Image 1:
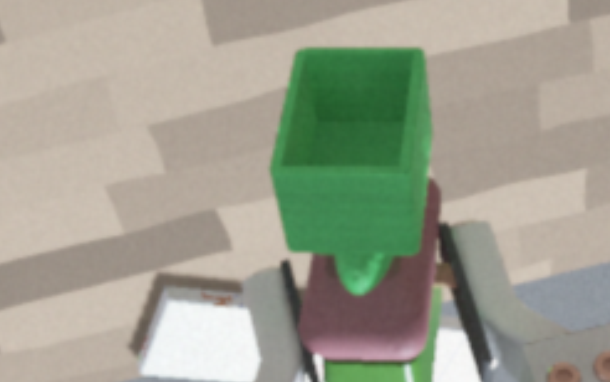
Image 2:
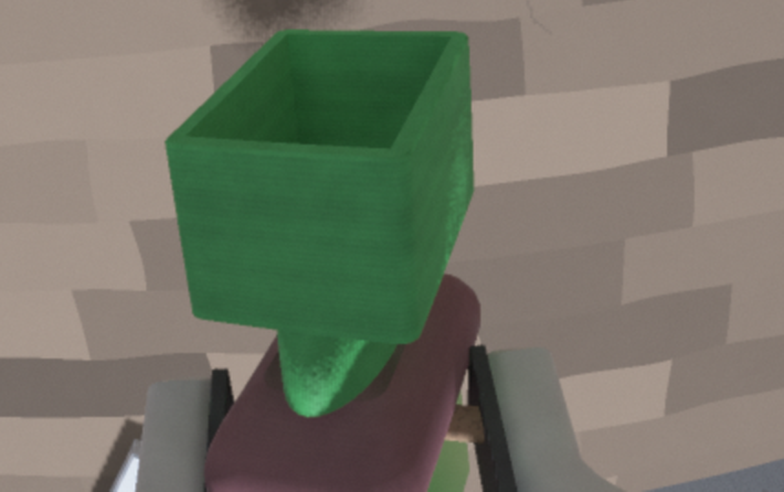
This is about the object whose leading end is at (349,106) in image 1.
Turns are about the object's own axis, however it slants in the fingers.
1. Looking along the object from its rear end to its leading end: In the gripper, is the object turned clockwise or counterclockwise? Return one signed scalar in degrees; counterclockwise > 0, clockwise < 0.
19.5
